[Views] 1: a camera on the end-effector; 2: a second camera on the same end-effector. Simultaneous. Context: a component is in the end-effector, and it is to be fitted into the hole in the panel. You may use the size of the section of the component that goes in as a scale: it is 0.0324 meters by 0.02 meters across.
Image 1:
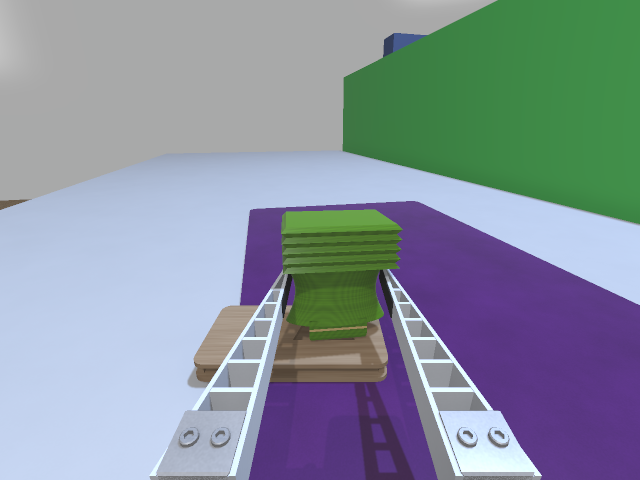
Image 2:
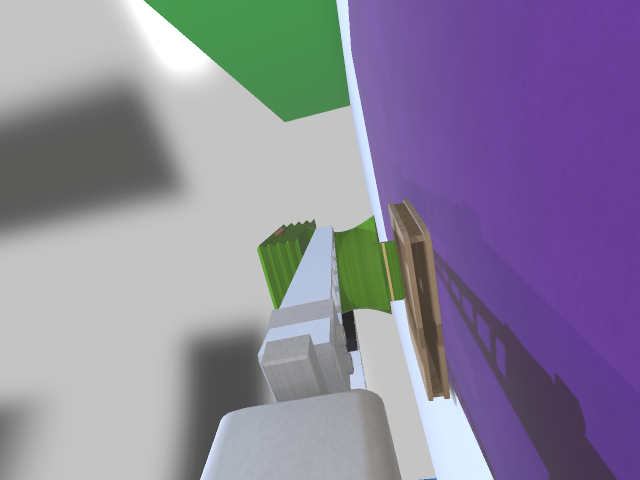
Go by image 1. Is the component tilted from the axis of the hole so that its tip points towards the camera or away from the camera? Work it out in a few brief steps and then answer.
If it were straight, the component would be seen about 54° from end-on
It's seen about 58° from end-on
Its back end leans 58 - 54 = 4° away from the camera, so its tip points towards the camera
So: towards
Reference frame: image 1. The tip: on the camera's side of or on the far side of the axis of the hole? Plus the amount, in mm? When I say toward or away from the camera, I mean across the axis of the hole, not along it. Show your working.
Image 1: tip at (335, 329), hole at (324, 328)
Image 2: tip at (399, 263), hole at (402, 271)
Let g be the gap along the axis, d the offset away from image 1's camera, and s the offset to the right in image 1
s ≈ 6.9 mm
In image 1 it looks -0.8 mm out along the axis: 0.81 g + 0.58 d - 0.01 s = -0.8
In image 2 it looks 0.8 mm out along the axis: 1.0 g + 0.06 d - 0.04 s = 0.8
Solving: g = 1.3 mm, d = -3.0 mm
So: 3.0 mm to the camera's side
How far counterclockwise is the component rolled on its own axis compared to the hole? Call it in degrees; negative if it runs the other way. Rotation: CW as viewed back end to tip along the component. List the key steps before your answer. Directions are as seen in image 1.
Across its tip, its midline runs from (310, 331) to (360, 327)
Matched to the hole, that would run from (310, 329) to (361, 329)
So it's rolled about 7° counterclockwise
So: 7
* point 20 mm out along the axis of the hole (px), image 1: (324, 299)
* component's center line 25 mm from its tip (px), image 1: (336, 290)
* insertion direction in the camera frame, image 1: [0.00, 0.94, 0.34]
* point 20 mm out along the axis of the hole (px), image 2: (367, 278)
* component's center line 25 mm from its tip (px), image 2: (353, 270)
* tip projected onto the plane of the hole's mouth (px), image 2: (401, 263)
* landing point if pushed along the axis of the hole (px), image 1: (335, 331)
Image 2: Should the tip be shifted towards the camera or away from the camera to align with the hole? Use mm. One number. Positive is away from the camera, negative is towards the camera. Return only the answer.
6.0
